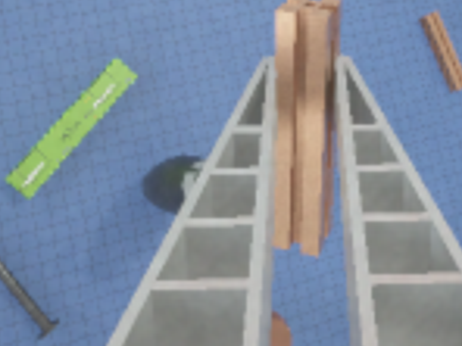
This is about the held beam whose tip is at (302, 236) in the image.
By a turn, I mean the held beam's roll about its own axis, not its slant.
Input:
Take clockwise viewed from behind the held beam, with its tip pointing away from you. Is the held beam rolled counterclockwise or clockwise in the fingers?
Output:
clockwise
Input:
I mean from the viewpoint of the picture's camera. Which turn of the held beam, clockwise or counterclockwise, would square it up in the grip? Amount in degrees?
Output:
counterclockwise, 18 degrees
